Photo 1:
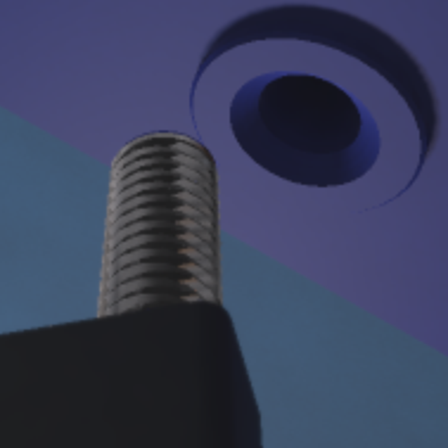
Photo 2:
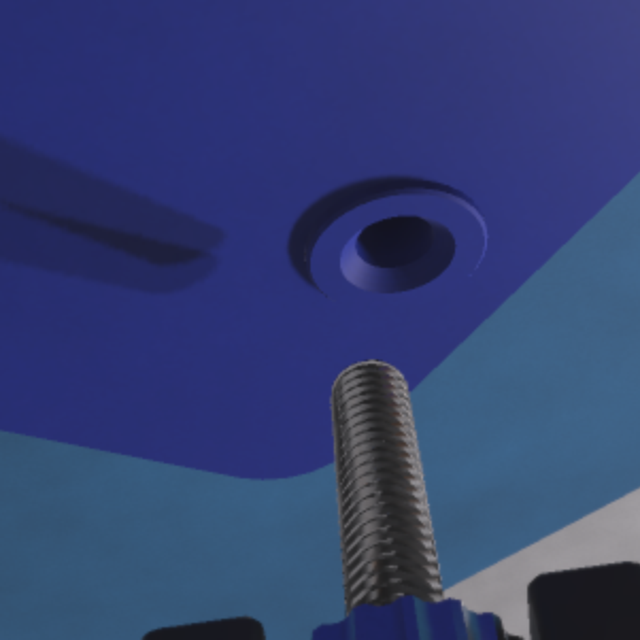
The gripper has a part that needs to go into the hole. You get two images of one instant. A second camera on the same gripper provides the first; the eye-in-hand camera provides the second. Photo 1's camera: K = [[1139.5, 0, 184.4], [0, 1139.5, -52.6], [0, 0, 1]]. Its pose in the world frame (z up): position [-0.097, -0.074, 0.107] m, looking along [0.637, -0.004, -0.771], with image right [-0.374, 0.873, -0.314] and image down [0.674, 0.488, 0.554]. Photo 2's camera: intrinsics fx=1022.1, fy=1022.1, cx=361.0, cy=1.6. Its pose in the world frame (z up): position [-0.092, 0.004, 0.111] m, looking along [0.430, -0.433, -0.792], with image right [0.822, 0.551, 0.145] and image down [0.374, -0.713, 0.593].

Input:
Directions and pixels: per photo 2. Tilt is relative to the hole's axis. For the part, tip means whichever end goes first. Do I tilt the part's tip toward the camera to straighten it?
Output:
Yes.
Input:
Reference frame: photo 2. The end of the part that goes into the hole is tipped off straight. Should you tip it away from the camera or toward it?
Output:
toward
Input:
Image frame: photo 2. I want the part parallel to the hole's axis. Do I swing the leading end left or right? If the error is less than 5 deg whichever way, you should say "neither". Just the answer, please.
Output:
neither
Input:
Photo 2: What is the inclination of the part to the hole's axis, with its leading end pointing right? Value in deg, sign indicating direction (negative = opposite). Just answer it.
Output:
1
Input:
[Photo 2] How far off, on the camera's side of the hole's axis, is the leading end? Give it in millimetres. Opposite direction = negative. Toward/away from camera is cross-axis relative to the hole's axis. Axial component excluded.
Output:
-6.8
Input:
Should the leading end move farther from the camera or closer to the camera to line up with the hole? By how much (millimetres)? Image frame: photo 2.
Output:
6.8 mm closer
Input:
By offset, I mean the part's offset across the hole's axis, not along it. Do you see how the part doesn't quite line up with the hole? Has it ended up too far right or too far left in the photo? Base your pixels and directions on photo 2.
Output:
It's ended up too far left.
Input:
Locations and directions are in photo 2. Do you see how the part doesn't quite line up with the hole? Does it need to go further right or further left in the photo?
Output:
It needs to go further right.
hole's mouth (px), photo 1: (303, 130)
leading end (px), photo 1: (164, 170)
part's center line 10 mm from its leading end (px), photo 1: (161, 269)
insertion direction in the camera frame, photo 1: [0.31, -0.55, 0.77]
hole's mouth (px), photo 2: (398, 255)
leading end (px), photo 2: (369, 390)
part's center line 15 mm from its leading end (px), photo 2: (382, 504)
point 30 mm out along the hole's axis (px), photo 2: (461, 543)
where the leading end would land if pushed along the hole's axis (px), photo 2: (354, 304)
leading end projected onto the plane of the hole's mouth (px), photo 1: (206, 79)
